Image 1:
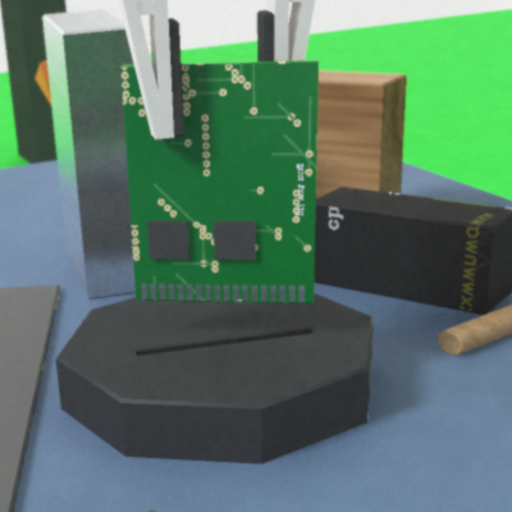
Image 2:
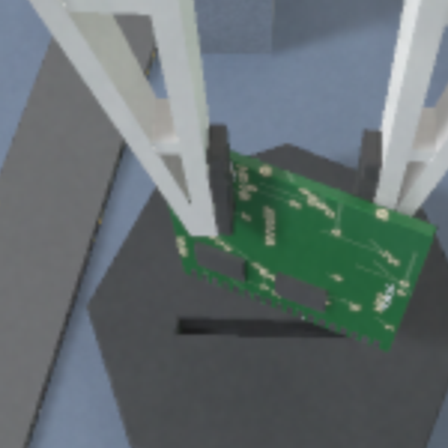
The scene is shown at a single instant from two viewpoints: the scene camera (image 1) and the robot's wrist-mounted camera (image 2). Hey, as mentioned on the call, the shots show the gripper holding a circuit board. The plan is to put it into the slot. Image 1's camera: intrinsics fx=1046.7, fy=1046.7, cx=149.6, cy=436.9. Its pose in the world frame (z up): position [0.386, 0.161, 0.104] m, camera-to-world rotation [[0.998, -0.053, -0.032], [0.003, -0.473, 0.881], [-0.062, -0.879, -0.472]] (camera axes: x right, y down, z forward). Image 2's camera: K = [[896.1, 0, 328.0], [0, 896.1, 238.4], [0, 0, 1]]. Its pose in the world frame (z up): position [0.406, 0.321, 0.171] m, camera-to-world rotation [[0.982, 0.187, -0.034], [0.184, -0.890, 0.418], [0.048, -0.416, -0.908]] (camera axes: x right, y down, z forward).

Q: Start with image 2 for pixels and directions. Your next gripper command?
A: Twist the circuit board 20.7 degrees anticlockwise, as seen from its back end. Then push it straight in.
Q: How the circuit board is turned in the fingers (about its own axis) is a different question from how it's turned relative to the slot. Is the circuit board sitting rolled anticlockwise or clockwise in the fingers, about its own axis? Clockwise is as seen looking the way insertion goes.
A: Clockwise
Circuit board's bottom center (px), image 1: (223, 300)
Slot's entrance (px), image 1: (225, 341)
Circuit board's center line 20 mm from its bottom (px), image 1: (221, 210)
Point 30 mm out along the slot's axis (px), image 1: (220, 207)
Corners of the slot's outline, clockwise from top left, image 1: (134, 349), (310, 327), (314, 332), (136, 355)
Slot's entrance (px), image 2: (286, 327)
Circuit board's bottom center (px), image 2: (287, 308)
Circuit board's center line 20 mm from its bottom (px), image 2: (288, 265)
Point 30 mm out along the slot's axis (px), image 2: (287, 264)
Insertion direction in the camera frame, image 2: [-0.05, 0.42, 0.91]
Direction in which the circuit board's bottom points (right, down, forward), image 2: [-0.05, 0.41, 0.91]
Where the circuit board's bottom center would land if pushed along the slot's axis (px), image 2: (286, 326)
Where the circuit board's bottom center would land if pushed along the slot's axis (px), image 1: (224, 340)
